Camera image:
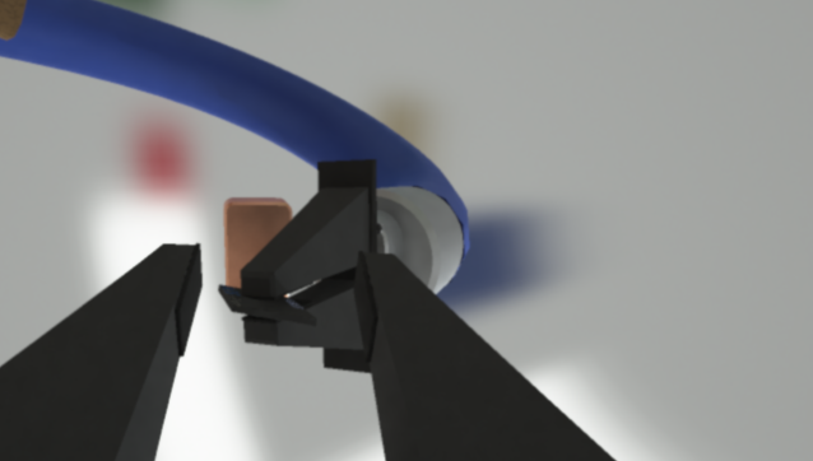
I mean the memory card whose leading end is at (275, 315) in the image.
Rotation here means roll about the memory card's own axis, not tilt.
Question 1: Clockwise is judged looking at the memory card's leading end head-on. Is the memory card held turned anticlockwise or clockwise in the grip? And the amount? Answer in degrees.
16 degrees clockwise
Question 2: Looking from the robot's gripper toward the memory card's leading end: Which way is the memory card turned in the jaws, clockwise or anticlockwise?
anticlockwise
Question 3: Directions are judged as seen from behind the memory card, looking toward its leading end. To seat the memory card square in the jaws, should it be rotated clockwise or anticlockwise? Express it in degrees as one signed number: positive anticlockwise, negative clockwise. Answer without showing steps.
-16
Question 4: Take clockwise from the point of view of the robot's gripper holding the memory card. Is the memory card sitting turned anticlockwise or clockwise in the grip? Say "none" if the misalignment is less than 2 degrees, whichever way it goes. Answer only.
anticlockwise
